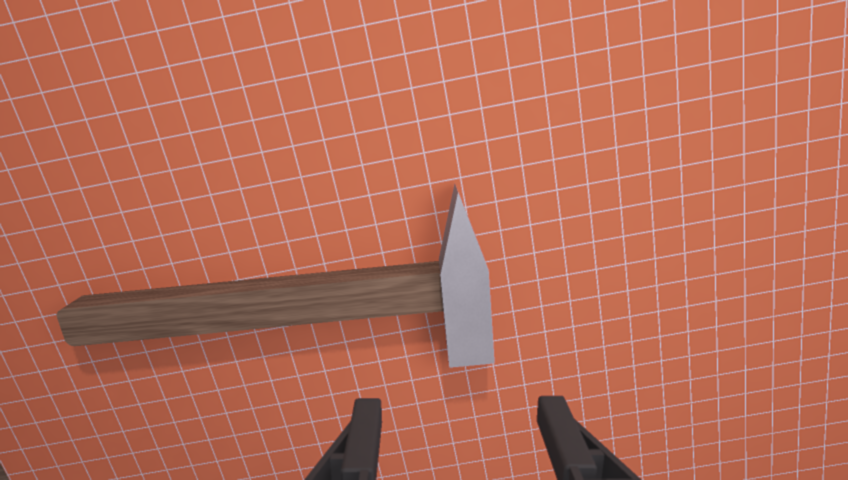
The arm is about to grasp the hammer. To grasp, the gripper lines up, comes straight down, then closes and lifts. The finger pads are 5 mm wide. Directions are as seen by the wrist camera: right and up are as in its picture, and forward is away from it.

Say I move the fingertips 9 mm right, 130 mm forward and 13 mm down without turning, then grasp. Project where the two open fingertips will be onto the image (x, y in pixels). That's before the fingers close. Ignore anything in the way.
(420, 351) and (499, 350)

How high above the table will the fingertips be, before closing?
11 mm

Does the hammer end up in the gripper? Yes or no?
Yes

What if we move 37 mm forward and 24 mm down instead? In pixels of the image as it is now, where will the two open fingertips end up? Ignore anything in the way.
(391, 446) and (512, 444)

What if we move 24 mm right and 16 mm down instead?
(476, 472) and (631, 469)
